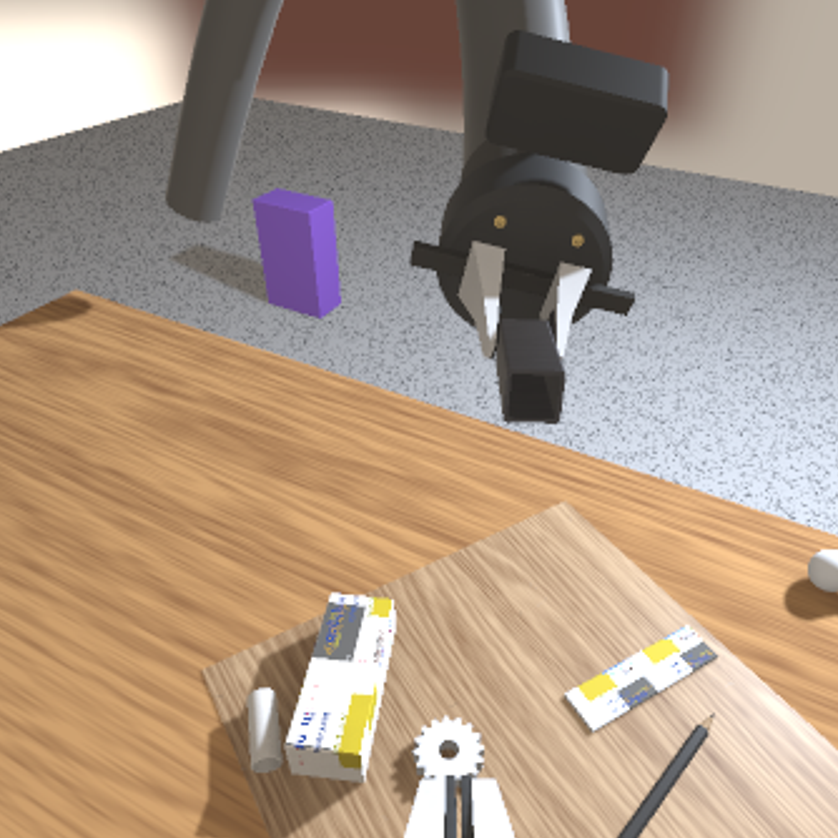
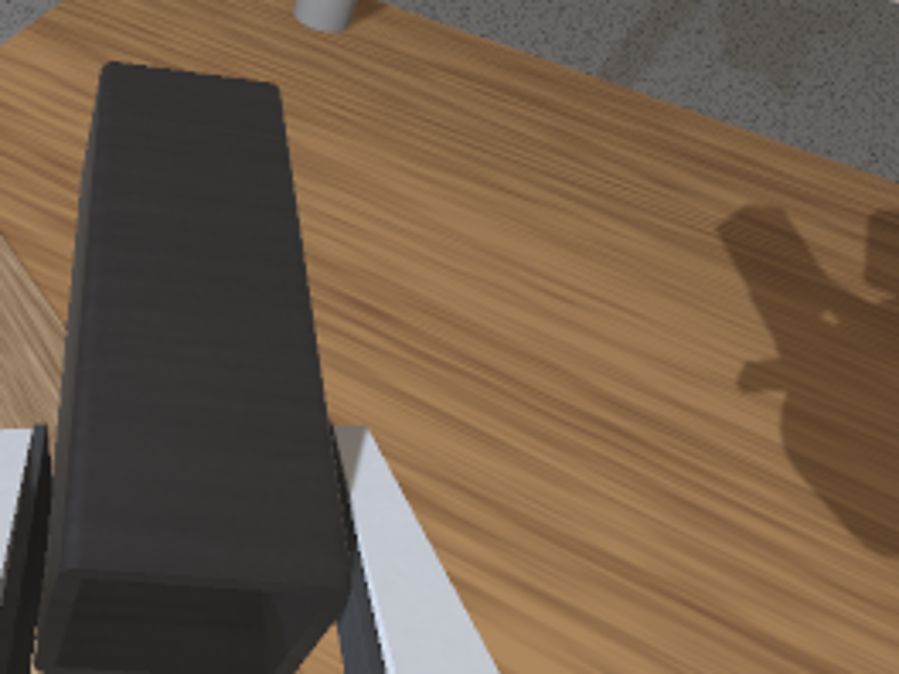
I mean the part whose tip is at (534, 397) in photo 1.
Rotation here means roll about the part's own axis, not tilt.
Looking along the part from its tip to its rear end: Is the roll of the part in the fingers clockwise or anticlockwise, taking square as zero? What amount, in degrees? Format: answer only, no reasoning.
Anticlockwise, 11.4°
